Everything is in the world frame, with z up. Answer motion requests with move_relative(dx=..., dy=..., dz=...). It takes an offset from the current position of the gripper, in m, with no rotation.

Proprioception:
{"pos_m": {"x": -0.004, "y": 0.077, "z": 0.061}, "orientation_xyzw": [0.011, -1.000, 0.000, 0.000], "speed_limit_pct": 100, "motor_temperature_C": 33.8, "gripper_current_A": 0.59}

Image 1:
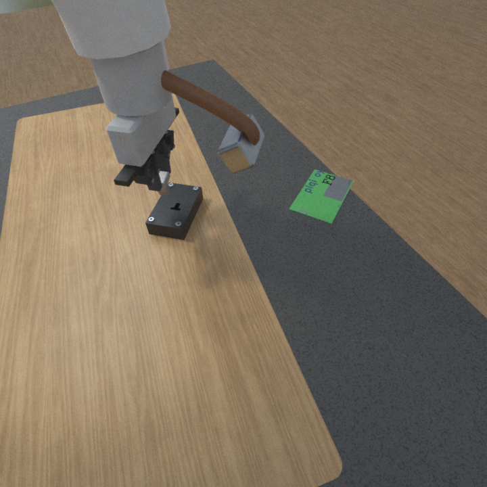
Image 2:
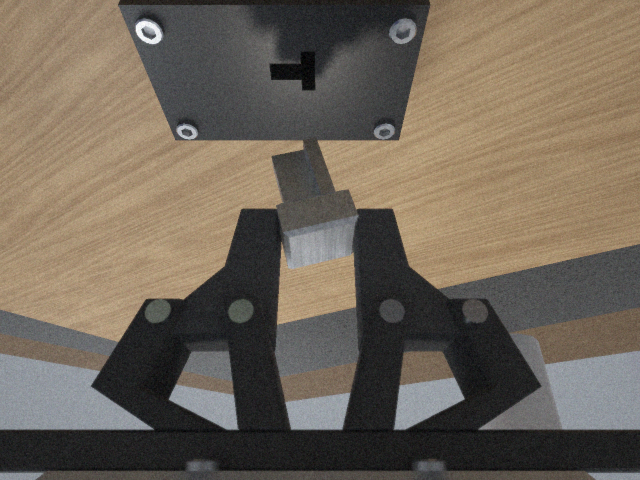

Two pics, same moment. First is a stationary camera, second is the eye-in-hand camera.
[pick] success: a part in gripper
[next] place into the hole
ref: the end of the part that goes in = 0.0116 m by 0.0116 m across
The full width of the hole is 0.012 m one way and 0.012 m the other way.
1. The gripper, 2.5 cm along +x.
move_relative(dx=0.025, dy=0.000, dz=0.000)
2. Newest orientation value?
[0.011, -1.000, 0.000, 0.000]
